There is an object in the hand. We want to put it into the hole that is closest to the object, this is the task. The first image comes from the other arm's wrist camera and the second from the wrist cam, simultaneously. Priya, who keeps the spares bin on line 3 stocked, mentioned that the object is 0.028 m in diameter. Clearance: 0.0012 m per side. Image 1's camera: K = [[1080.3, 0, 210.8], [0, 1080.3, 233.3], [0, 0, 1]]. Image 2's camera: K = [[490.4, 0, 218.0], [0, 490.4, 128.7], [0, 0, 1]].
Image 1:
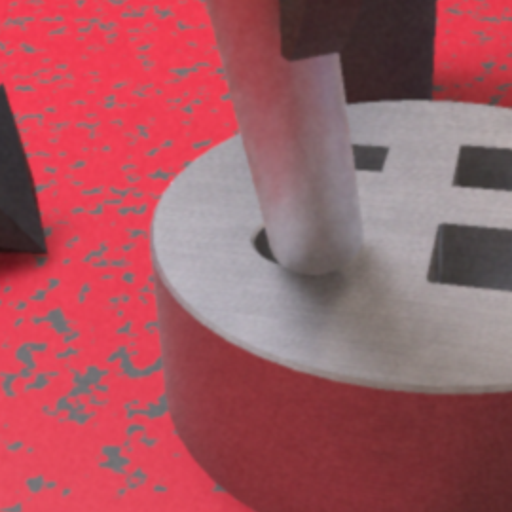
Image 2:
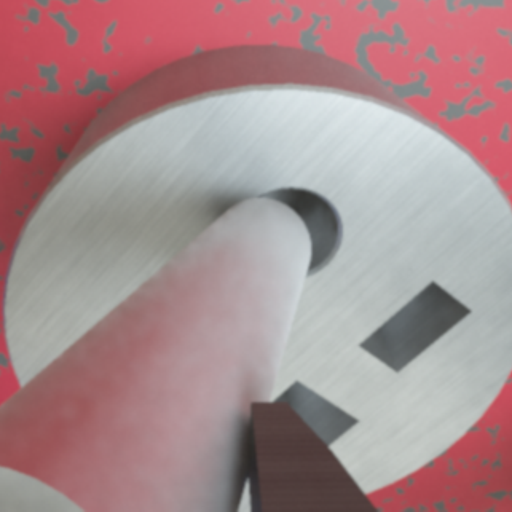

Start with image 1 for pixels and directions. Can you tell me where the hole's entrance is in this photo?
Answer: (304, 238)
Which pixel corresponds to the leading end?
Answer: (316, 235)
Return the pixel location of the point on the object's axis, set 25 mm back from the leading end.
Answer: (305, 183)
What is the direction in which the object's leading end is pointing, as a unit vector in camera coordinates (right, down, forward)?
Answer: [0.19, 0.58, 0.79]
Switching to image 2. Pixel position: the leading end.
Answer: (261, 245)
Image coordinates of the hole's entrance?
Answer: (288, 235)
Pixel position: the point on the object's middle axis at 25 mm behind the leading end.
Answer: (242, 275)
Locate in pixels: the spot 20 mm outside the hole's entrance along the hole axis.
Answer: (300, 277)
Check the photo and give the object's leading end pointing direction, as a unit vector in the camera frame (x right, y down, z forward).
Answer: [0.27, -0.06, 0.96]
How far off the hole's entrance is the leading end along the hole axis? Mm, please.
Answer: 5.7 mm
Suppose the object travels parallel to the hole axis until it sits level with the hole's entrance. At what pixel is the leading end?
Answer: (259, 235)
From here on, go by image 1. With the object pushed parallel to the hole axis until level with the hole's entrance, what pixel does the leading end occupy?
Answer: (316, 251)
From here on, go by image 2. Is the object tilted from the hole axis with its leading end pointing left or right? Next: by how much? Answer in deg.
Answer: 12° right
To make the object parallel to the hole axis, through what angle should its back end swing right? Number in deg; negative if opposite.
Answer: 12
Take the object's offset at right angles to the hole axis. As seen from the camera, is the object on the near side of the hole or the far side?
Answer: near
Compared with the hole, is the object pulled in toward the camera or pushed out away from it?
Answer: Pulled in
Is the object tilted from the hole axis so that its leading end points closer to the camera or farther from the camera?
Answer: farther
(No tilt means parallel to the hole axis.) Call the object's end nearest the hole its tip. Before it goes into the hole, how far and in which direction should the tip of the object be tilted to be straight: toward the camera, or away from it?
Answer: 20° toward the camera
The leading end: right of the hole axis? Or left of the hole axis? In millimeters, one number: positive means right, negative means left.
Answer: -8.3
